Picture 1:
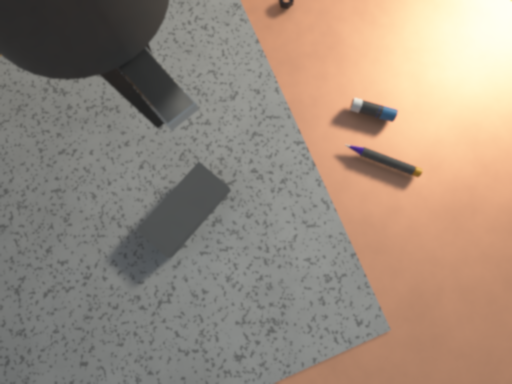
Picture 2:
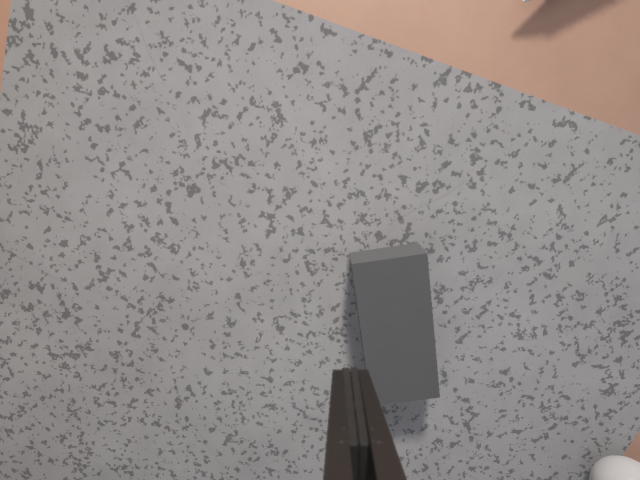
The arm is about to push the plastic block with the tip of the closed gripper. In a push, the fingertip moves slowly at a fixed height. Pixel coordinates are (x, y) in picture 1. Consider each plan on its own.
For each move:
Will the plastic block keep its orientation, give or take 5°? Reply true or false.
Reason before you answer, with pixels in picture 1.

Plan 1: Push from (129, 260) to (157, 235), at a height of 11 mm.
Center of mass: (185, 209)
The line of the push goes through the center of mass.
That leaves almost no lever to turn it.
Answer: true

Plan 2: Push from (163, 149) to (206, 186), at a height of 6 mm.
Center of mass: (185, 209)
Looking along the push, its line passes 33 mm left of the center of mass.
Pushing on the left turns it clockwise.
Answer: false

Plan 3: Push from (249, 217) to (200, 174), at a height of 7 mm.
Center of mass: (185, 209)
Looking along the push, its line passes 38 mm right of the center of mass.
Pushing on the right turns it counterclockwise.
Answer: false
